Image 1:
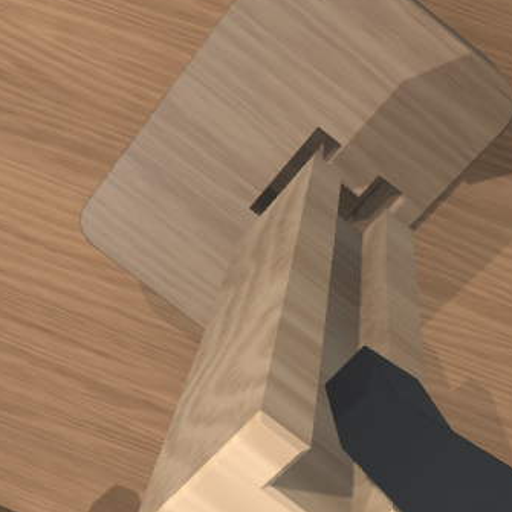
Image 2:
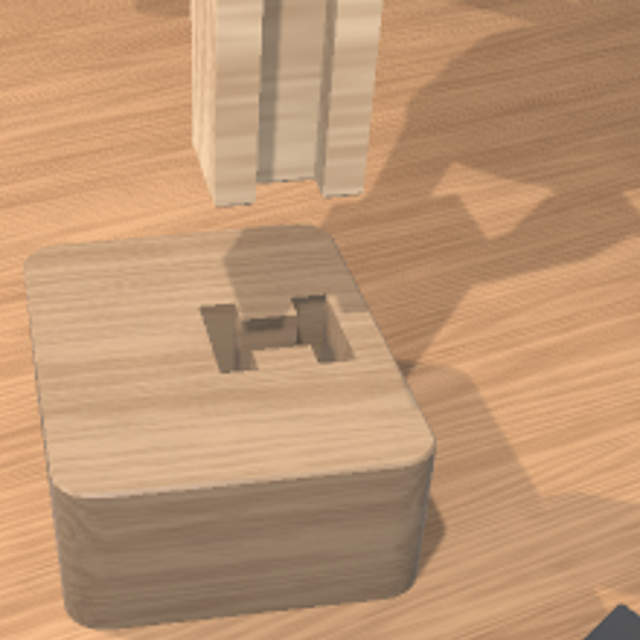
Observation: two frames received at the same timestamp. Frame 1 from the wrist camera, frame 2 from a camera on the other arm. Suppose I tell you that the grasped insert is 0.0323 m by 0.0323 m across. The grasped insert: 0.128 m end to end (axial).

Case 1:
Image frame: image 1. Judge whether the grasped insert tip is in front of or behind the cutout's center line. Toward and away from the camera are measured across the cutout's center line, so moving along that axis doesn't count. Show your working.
Image 1: leading end at (322, 235), cutout at (324, 201)
Image 2: leading end at (274, 169), cutout at (275, 332)
Let g be the gap along the axis, d the offset away from image 1's camera, and s the offset to the right in image 1
s ≈ 0.0 mm
In image 1 it looks 9.1 mm out along the axis: 0.29 g + 0.96 d = 9.1
In image 2 it looks 35.1 mm out along the axis: 0.87 g - 0.31 d + 0.37 s = 35.1
Solving: g = 39.5 mm, d = -2.4 mm
Answer: in front
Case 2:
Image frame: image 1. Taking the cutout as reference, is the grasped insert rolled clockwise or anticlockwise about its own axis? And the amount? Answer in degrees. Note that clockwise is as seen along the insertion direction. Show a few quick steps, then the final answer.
Across its leading end, its midline runs from (277, 200) to (366, 269)
Matched to the cutout, that would run from (277, 200) to (366, 269)
So it's rolled about 0°
Answer: 0°
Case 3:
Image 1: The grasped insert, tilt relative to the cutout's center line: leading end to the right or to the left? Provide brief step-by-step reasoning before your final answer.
Leading end at (322, 235)
50 mm back along its center line: (310, 316)
If it were straight, that would be at (318, 308)
The difference has a component of 7.3 px to the left
At about 4.66 px/mm, that's 7.3 / 4.66 = 1.6 mm
Its back end leans asin(1.6 / 50) = 2° that way, so its leading end points to the right
Answer: right
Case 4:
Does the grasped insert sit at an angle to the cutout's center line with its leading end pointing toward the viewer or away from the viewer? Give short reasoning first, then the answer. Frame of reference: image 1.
If it were straight, the grasped insert would be seen about 19° from end-on
It's seen about 21° from end-on
Its back end leans 21 - 19 = 2° away from the viewer, so its leading end points toward the viewer
Answer: toward
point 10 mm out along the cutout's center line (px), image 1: (323, 210)
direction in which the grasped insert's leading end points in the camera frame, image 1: [0.25, -0.45, 0.86]
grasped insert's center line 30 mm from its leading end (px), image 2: (281, 26)
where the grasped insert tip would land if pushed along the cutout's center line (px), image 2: (268, 329)
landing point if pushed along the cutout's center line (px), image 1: (324, 193)
